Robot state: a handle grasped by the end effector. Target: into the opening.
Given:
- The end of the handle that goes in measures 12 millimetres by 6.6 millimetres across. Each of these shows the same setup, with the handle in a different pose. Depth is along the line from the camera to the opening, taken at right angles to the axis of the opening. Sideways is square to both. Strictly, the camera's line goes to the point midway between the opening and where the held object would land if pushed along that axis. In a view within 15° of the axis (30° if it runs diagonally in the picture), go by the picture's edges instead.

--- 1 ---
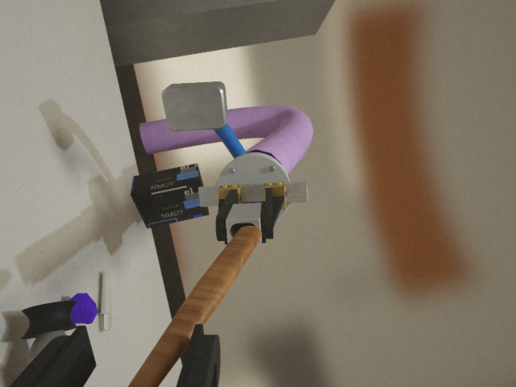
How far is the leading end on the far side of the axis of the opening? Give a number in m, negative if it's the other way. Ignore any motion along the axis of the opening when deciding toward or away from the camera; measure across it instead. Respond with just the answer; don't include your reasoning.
-0.0045
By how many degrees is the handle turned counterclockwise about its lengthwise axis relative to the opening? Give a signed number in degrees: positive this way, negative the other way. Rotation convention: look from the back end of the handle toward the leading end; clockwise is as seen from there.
-2
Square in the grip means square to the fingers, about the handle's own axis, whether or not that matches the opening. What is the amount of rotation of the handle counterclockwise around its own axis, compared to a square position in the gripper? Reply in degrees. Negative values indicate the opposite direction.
1
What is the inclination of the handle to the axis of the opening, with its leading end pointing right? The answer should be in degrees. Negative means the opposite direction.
13
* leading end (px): (253, 229)

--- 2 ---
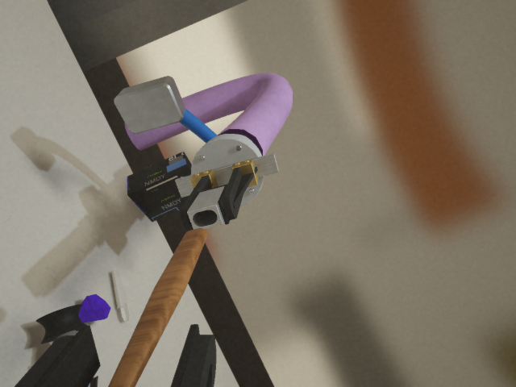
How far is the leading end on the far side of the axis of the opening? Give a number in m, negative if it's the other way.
-0.0006
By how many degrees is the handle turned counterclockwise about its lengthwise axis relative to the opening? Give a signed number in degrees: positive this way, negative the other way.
0
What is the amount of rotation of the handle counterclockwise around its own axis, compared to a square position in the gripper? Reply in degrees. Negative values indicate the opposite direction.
13
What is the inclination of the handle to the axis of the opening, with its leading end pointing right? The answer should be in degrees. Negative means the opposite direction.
0
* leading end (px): (197, 231)
